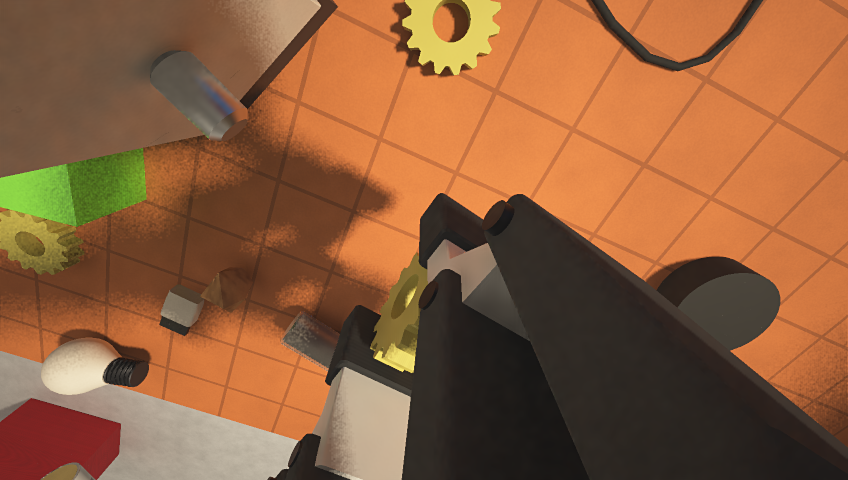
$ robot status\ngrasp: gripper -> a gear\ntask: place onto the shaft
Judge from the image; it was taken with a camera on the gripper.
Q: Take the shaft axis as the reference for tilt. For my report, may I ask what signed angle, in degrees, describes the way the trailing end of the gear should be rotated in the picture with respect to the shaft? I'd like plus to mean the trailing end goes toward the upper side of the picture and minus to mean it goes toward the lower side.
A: -15.0°
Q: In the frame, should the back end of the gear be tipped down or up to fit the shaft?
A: down
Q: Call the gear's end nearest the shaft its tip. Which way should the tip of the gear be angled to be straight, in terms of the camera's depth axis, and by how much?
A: Toward the camera, 5.1°
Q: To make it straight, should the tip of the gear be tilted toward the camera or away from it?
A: The tip should be tilted 5.1° toward the camera.
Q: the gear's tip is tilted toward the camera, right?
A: no
